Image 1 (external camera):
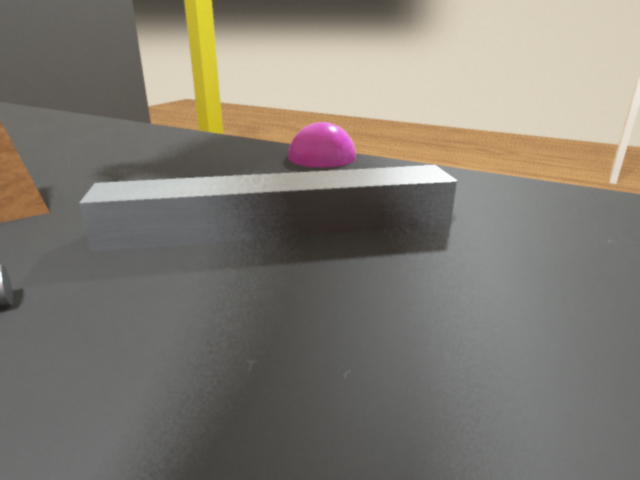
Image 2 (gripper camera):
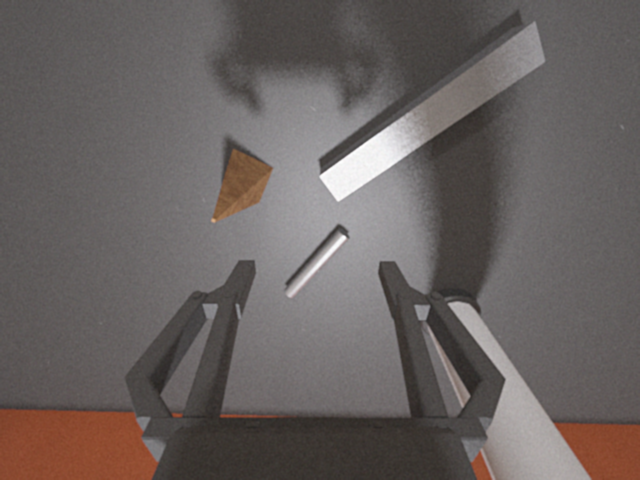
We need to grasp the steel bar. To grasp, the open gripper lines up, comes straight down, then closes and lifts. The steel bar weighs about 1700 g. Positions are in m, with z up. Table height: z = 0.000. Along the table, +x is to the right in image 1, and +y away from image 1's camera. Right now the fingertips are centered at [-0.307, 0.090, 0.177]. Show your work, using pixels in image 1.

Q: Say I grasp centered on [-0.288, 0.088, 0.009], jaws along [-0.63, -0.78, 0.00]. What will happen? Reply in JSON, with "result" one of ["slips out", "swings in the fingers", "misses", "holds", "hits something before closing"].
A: Open fingertips: [54, 240] and [168, 203]
Their height above the table: 0.009 m
Way in: clear.
The fingers overlap it by 0.020 m from their tips.
They meet a corner or a slope.
That's too steep for friction to hold.
Answer: {"result": "slips out"}
